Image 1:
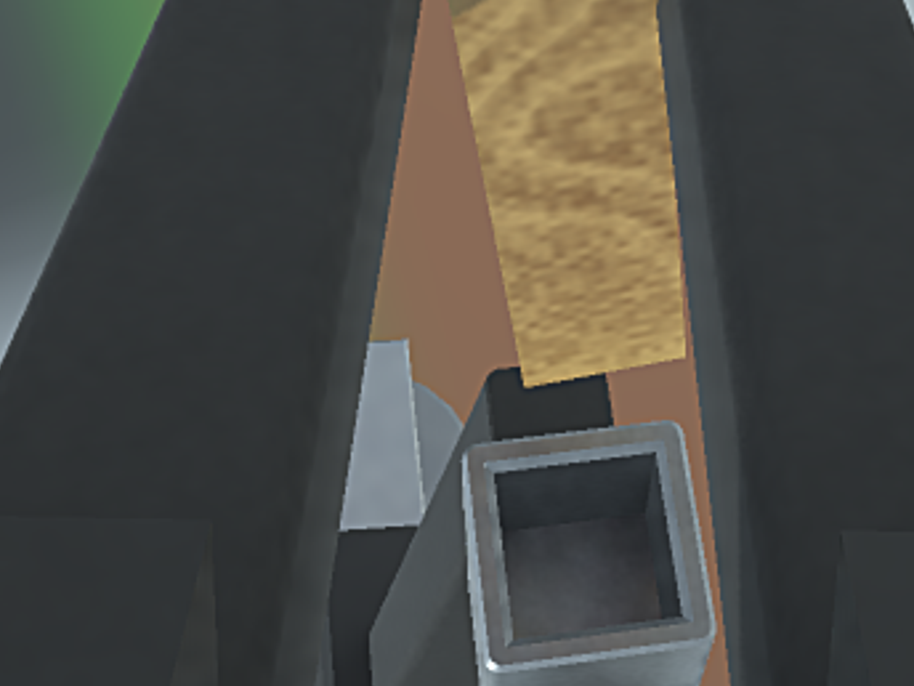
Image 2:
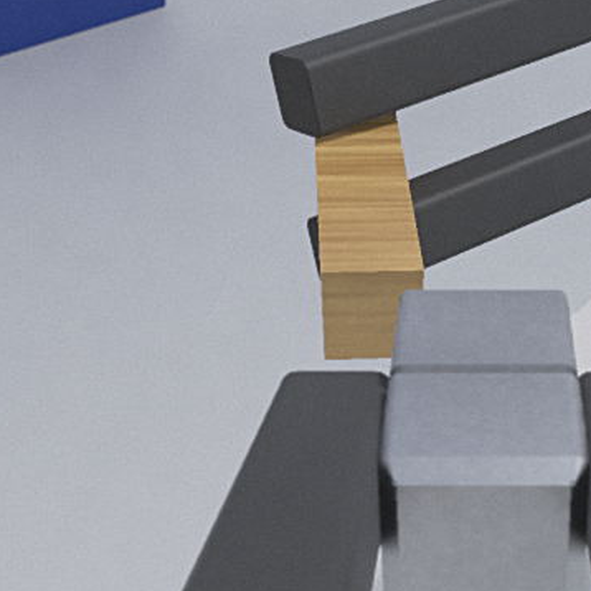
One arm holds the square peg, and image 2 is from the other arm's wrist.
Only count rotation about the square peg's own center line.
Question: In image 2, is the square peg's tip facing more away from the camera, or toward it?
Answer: Toward
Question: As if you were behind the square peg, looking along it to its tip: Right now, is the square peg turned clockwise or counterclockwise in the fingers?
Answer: Counterclockwise
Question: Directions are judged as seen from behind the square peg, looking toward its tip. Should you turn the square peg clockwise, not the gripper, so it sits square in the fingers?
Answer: Yes
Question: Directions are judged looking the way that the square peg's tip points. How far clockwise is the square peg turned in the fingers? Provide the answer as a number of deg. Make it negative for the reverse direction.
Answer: -10
